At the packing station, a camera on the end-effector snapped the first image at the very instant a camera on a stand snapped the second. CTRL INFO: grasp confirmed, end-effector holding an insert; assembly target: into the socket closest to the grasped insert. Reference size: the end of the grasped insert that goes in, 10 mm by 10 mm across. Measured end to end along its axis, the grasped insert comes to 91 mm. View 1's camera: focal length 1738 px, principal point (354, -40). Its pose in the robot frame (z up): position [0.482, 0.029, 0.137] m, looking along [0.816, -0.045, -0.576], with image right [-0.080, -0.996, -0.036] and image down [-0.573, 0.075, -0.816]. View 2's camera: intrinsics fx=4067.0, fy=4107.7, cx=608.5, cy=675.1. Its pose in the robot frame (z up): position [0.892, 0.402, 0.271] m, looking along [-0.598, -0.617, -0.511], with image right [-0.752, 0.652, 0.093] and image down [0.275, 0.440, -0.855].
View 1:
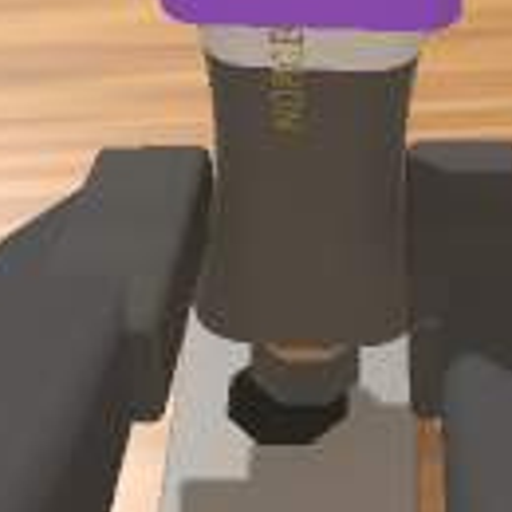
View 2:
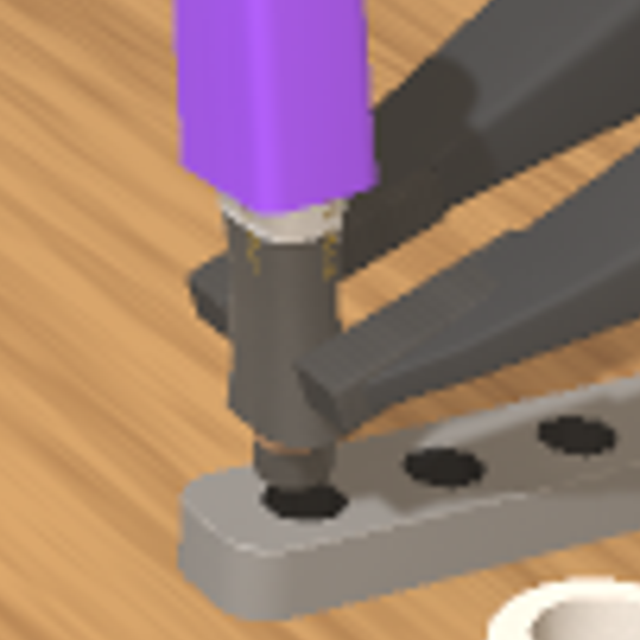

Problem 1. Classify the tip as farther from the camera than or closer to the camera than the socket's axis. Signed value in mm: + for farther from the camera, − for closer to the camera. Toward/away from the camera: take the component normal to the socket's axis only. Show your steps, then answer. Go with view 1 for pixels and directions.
View 1: tip at (305, 366), socket at (288, 396)
View 2: tip at (295, 471), socket at (304, 500)
Let g be the gap along the axis, d the offset away from view 1's camera, and s the offset to the right in view 1
s ≈ 1.9 mm
In view 1 it looks 2.5 mm out along the axis: 0.65 g + 0.76 d - 0.01 s = 2.5
In view 2 it looks 3.7 mm out along the axis: 0.88 g - 0.31 d + 0.37 s = 3.7
Solving: g = 3.5 mm, d = 0.3 mm
Answer: 0.3

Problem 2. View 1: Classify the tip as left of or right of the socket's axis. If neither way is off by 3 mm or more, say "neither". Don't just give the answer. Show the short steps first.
Tip at (305, 366), socket at (288, 396)
Gap along the axis ≈ 3.5 mm
Pushed straight in, it lands at (307, 392)
Its miss has a component of 20.0 px right
Scale that way ≈ 10.72 px/mm
Offset = 20.0 / 10.72 = 1.9 mm
Answer: neither

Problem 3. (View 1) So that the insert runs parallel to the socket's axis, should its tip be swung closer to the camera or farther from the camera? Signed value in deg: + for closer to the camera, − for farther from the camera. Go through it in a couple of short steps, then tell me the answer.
If it were straight, the insert would be seen about 42° from end-on
It's seen about 46° from end-on
Its back end leans 46 - 42 = 4° farther from the camera, so its tip points closer to the camera
Answer: -4

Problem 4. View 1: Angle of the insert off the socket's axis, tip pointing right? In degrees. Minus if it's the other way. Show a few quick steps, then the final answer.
Tip at (305, 366)
30 mm back along its center line: (311, 100)
If it were straight, that would be at (286, 118)
The difference has a component of 26.1 px right
At about 12.05 px/mm, that's 26.1 / 12.05 = 2.2 mm
Its back end leans asin(2.2 / 30) = 4° that way, so its tip points left
Answer: -4

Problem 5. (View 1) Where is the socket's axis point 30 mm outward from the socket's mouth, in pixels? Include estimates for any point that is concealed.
(267, 154)

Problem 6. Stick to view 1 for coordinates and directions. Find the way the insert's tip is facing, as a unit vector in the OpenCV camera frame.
[-0.03, 0.86, 0.51]

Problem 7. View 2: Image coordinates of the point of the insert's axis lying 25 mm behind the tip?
(285, 299)

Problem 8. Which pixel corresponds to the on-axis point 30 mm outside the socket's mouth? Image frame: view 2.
(317, 295)

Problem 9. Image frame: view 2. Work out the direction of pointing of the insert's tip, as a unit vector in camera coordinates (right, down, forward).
[0.01, 0.86, 0.51]

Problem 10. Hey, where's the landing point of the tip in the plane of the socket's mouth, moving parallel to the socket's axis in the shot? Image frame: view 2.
(294, 494)

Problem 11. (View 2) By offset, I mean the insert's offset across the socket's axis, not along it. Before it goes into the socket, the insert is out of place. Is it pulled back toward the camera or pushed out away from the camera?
Pushed out

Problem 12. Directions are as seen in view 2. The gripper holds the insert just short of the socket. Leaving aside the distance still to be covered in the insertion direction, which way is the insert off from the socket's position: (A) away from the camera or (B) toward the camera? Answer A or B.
A
